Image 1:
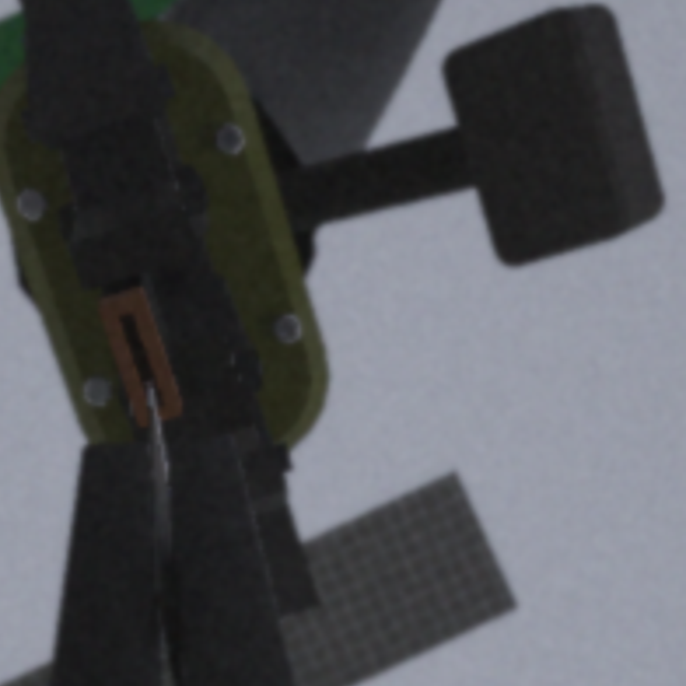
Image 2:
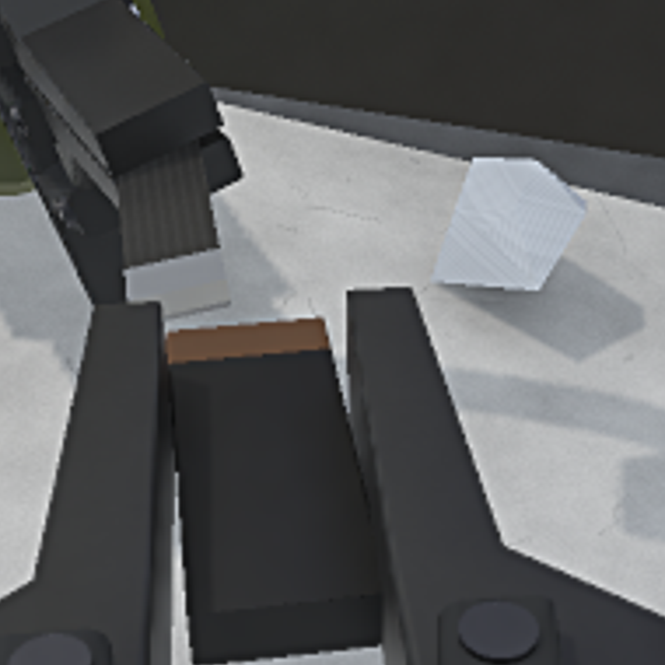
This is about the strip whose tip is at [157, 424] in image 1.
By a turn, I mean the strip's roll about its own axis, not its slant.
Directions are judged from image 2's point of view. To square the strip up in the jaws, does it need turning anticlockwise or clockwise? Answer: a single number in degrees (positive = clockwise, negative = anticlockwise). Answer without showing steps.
-7
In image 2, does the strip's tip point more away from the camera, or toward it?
toward
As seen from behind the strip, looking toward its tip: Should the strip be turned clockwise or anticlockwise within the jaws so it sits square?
clockwise
